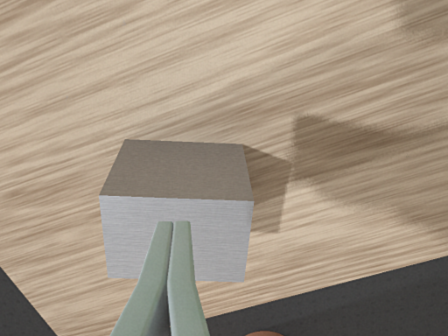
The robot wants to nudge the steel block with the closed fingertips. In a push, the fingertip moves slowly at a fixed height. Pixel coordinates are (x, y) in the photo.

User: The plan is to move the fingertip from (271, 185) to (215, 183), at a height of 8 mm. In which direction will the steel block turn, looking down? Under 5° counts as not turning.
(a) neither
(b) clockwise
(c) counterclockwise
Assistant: a
